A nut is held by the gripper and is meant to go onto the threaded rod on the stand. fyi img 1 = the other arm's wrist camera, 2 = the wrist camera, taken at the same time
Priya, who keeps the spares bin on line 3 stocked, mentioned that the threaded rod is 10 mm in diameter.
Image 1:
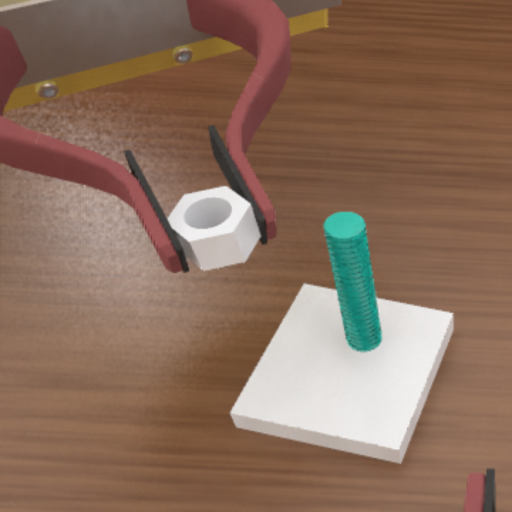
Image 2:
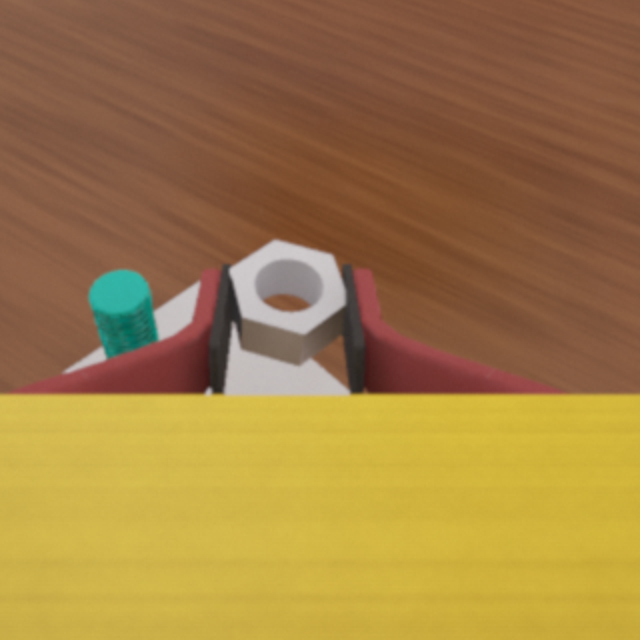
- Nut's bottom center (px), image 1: (221, 243)
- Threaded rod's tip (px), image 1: (344, 223)
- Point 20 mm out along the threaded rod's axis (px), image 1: (330, 146)
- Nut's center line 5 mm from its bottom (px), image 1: (213, 225)
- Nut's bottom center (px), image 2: (285, 319)
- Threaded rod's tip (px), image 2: (118, 290)
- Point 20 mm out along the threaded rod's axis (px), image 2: (97, 201)
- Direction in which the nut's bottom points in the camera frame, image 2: [-0.07, 0.65, 0.76]
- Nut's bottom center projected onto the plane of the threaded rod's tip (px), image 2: (285, 322)
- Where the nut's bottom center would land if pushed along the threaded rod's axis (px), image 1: (222, 246)
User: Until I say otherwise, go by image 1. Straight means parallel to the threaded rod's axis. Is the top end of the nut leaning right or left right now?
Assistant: Left
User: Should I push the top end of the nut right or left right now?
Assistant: Right
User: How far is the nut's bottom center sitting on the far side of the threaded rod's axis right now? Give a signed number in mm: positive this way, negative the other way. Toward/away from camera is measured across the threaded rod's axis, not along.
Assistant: 0
